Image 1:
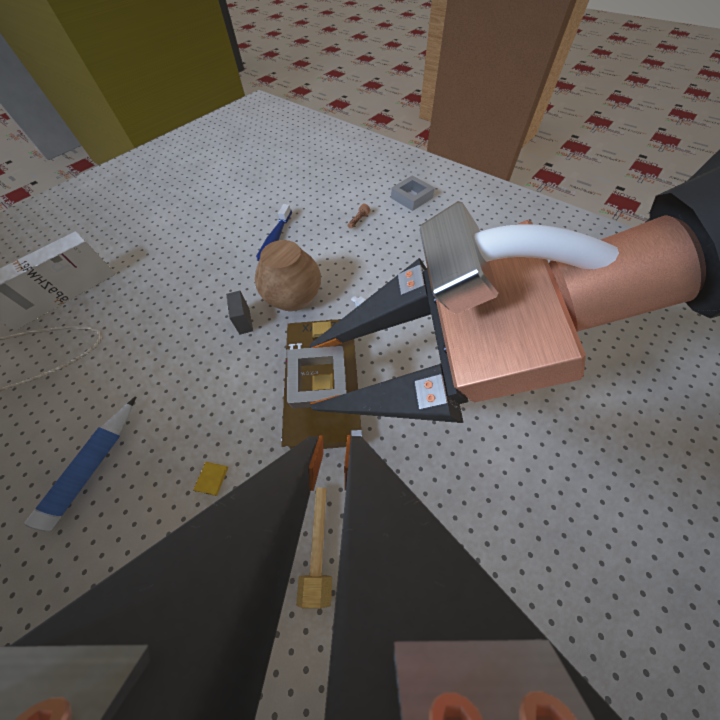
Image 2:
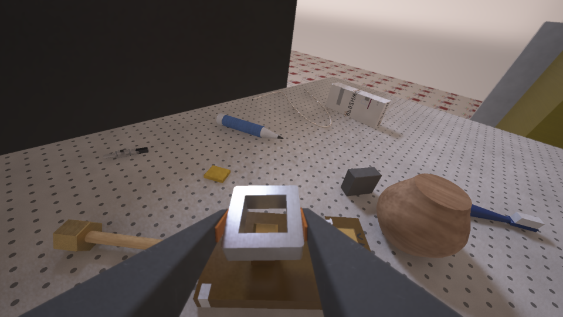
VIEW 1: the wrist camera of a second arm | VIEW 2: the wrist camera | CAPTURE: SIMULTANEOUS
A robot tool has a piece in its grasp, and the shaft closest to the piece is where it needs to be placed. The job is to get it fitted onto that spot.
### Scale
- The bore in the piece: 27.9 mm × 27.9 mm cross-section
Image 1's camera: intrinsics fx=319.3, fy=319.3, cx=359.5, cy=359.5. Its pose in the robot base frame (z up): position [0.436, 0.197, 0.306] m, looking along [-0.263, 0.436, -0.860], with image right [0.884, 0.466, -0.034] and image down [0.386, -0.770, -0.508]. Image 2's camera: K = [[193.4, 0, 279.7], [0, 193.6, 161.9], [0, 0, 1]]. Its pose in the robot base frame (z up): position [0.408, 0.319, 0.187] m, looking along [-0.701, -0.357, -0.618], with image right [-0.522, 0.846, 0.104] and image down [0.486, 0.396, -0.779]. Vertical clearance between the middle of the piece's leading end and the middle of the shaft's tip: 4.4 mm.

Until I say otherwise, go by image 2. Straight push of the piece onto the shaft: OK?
No. Tilt the piece's top 7 deg right, pivoting on its leading end. Then slide it straight on.
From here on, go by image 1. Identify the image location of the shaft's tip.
x=322, y=382
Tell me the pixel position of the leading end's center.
x=318, y=380
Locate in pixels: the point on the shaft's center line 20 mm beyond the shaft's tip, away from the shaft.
x=318, y=370
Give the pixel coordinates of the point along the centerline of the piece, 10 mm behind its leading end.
x=316, y=375
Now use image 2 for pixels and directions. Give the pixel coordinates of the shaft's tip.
x=265, y=233
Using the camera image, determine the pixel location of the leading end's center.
x=265, y=226
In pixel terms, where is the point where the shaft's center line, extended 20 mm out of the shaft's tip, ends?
x=267, y=214
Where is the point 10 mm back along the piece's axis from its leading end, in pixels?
x=264, y=217
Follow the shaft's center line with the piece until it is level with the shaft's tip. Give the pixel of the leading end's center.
x=265, y=229
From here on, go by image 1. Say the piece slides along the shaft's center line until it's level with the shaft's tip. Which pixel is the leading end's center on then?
x=319, y=382
